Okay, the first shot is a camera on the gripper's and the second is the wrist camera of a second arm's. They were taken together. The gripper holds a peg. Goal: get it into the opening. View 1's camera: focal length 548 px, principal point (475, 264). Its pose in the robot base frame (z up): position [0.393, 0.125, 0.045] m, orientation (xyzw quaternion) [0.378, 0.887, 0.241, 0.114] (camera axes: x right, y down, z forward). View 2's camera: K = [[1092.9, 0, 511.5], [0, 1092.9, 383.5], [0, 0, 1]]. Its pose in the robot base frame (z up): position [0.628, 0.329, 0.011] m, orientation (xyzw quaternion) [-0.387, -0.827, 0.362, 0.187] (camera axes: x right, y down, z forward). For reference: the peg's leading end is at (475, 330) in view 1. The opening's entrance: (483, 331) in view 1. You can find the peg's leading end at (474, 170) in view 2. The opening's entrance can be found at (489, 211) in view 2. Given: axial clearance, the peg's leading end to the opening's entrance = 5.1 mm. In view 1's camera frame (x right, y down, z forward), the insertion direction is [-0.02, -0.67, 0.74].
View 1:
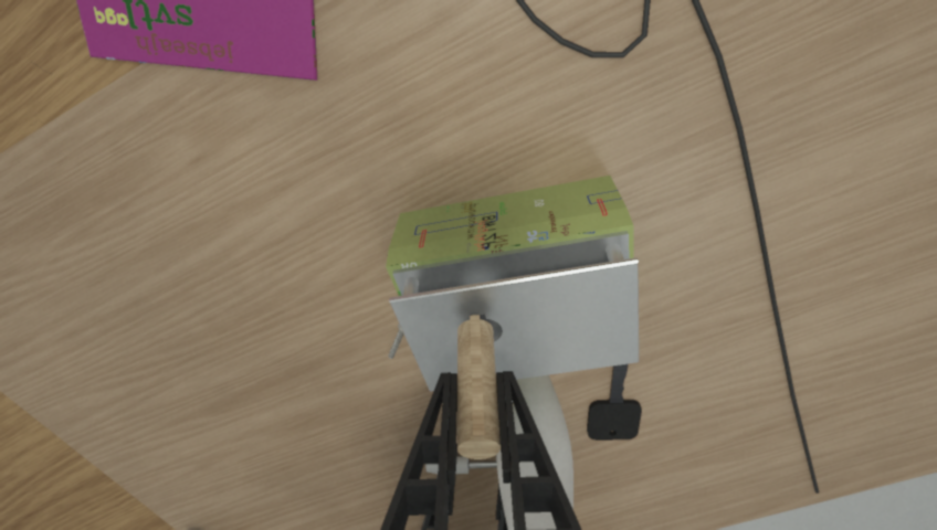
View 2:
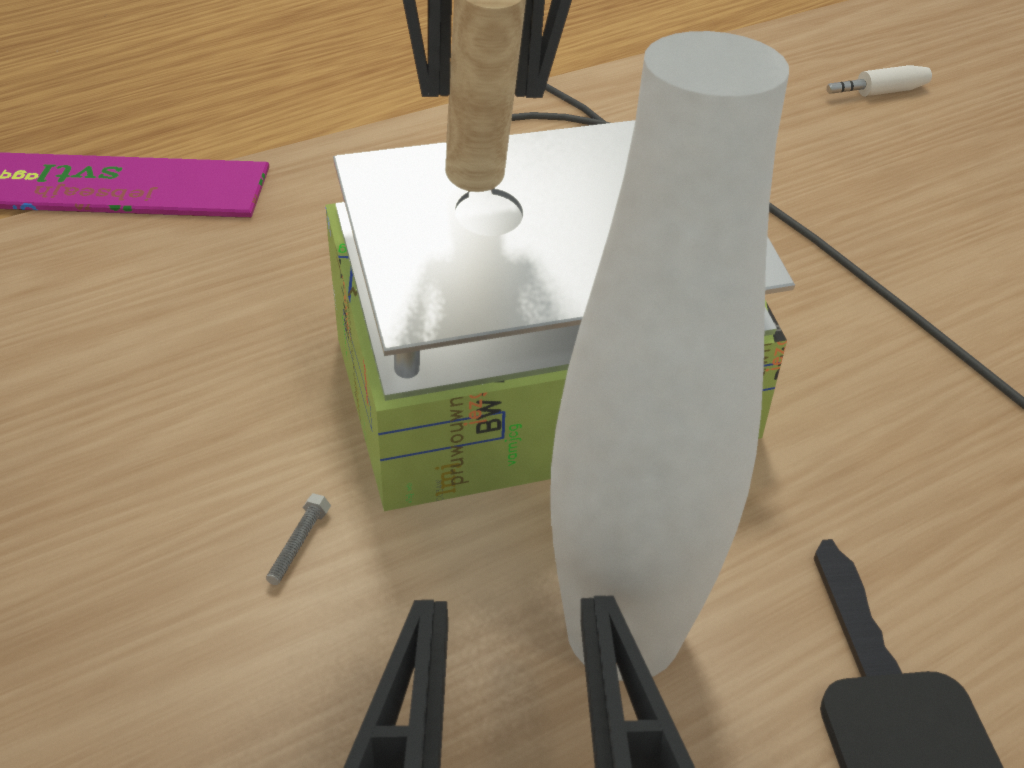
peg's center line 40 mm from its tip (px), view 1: (478, 438)
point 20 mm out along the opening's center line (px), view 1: (484, 377)
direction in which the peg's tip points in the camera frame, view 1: [-0.03, -0.70, 0.72]
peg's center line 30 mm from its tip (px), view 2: (485, 49)
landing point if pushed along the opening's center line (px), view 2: (473, 189)
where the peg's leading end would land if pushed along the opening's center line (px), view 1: (474, 319)
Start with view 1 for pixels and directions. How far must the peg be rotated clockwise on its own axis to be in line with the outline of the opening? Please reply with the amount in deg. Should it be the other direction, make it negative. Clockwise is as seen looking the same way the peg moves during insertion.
-11
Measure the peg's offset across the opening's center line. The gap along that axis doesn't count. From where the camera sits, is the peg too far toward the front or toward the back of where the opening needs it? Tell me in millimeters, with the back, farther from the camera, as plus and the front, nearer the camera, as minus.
-6.6 mm
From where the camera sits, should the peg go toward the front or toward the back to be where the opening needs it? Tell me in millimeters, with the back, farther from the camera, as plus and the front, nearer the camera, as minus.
+6.6 mm
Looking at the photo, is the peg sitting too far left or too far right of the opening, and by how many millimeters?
Too far left, 2.7 mm
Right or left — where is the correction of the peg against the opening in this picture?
Right
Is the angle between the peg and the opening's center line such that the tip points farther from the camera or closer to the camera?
closer
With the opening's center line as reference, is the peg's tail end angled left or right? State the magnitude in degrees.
0°
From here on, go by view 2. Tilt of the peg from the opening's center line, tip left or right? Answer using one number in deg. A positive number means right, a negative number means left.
-1
